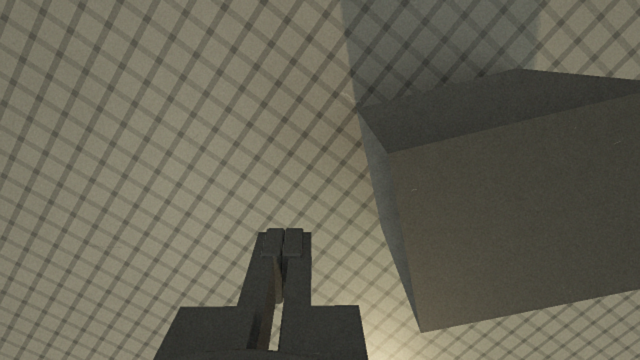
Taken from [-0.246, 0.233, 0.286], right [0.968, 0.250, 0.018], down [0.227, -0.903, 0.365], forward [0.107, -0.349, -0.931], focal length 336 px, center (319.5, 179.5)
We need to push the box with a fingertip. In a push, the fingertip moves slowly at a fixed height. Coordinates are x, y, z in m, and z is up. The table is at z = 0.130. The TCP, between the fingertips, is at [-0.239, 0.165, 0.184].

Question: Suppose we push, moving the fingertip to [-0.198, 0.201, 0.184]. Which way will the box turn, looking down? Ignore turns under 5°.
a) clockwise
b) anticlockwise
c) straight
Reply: a

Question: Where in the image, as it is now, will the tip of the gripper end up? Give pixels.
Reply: [430, 186]

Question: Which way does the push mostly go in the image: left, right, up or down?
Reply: right

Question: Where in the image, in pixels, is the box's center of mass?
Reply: [475, 181]

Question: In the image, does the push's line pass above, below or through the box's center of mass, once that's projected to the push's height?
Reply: Above it
